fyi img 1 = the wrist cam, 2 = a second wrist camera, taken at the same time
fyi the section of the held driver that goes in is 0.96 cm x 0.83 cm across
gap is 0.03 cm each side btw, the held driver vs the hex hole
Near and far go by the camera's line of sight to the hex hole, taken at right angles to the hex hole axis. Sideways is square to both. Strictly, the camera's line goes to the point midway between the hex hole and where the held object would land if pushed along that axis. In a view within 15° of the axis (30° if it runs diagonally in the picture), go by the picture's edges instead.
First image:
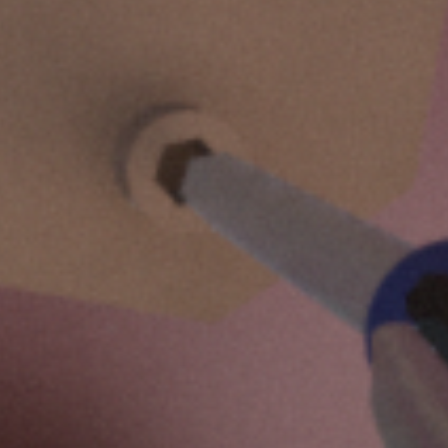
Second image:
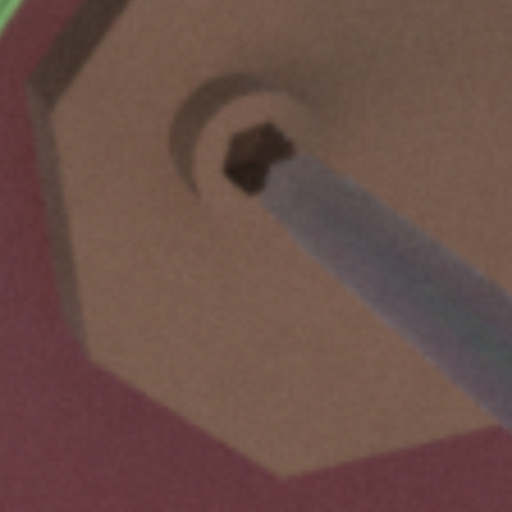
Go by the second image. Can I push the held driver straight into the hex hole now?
Yes. It's lined up and straight, so push it straight in.
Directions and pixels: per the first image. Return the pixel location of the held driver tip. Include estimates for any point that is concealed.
[213, 185]
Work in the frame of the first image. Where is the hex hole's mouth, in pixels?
[189, 171]
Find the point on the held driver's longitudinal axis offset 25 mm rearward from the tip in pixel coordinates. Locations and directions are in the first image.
[271, 219]
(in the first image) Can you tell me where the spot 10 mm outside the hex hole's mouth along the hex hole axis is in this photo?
[207, 182]
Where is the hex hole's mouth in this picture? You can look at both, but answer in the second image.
[259, 159]
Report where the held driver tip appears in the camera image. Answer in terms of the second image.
[295, 189]
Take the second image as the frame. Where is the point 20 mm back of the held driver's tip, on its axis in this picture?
[363, 242]
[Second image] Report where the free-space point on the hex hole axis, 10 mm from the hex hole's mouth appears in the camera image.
[287, 182]
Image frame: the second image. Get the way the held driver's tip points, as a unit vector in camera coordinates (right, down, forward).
[-0.18, -0.29, 0.94]
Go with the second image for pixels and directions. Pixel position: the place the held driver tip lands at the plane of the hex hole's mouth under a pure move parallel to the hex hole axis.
[258, 160]
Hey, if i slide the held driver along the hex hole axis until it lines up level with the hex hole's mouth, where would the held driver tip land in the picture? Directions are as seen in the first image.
[189, 171]
